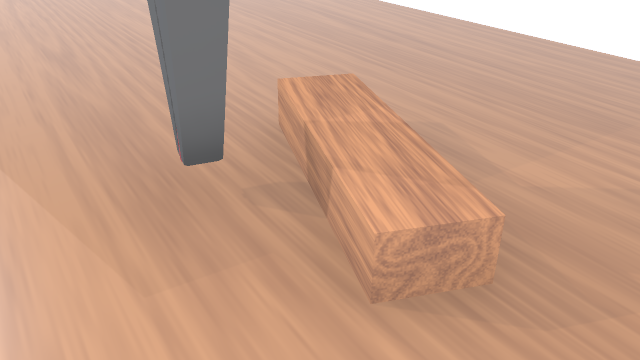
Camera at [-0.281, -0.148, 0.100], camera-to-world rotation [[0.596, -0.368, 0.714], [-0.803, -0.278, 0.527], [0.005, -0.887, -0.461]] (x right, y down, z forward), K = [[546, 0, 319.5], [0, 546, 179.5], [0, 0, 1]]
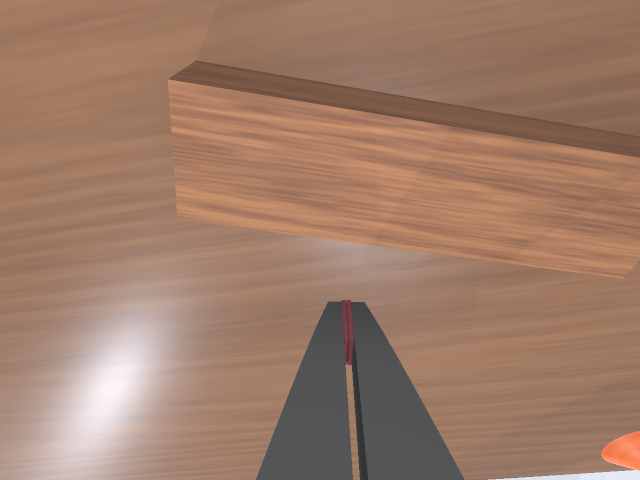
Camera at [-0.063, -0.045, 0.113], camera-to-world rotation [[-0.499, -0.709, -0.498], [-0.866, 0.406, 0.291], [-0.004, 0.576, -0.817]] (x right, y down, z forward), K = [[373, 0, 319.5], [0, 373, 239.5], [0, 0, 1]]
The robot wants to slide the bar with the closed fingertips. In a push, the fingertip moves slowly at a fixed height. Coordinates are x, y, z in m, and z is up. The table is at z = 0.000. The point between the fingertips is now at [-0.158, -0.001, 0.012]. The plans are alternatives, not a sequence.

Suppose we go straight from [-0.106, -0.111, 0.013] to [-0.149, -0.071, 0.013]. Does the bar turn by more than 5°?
Yes

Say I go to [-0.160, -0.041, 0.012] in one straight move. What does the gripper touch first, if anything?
Nothing

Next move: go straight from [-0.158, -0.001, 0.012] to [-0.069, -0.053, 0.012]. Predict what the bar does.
It slides, and turns clockwise by about 50° (seen from above).
